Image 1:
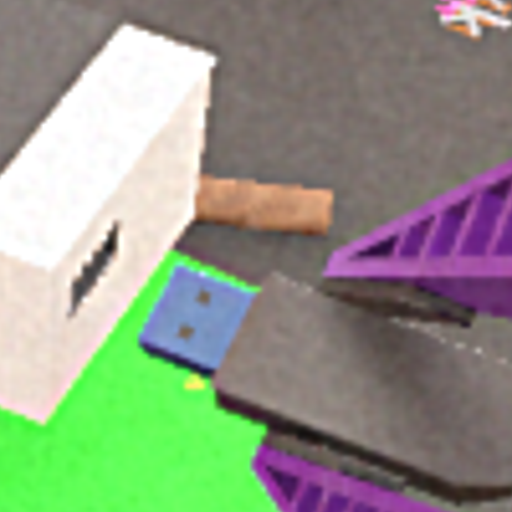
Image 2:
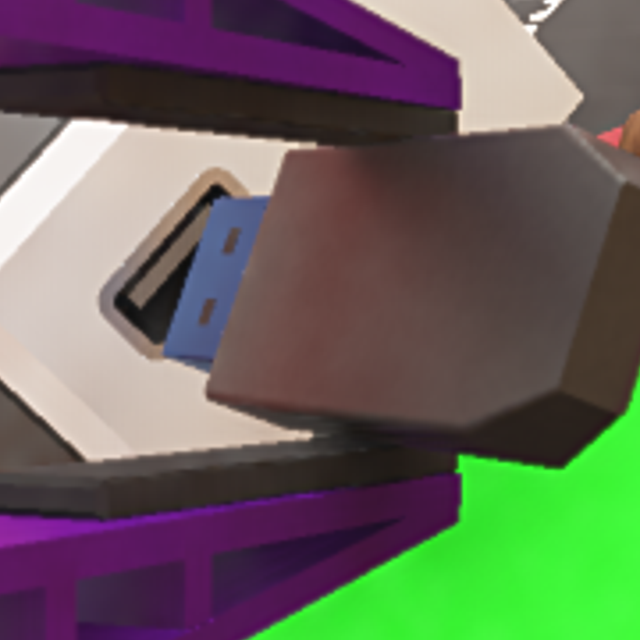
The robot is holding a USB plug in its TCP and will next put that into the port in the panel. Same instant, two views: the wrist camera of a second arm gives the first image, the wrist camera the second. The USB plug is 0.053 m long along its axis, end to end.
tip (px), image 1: [157, 308]
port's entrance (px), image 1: [93, 270]
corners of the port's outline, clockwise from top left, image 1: [115, 226], [113, 257], [70, 314], [72, 283]
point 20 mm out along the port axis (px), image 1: [228, 321]
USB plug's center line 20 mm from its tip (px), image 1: [295, 361]
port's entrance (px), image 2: [187, 263]
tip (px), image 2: [214, 286]
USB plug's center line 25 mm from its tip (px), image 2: [376, 291]
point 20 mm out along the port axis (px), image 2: [308, 262]
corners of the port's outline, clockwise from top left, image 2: [216, 179], [261, 226], [157, 349], [109, 301]
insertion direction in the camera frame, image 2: [-0.56, -0.01, 0.83]
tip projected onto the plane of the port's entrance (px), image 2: [151, 286]
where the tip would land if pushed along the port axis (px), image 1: [82, 279]
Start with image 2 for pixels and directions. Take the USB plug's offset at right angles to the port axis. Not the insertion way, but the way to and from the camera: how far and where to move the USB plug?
2.9 mm farther from the camera
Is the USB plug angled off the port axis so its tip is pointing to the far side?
yes
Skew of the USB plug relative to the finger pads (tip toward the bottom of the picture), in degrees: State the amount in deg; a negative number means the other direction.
-0.8
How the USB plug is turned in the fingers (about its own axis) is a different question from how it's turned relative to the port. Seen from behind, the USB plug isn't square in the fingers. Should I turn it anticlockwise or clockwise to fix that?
anticlockwise
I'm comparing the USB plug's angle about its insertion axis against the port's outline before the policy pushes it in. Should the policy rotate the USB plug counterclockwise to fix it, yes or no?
No.
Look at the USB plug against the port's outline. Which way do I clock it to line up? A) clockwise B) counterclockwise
A
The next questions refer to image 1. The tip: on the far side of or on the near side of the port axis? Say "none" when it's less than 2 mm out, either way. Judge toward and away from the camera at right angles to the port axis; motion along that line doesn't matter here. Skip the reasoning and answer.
near side
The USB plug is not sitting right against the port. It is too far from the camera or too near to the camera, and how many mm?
Too near to the camera, by 3.0 mm.
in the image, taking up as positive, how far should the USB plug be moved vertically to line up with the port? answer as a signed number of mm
+1.6 mm
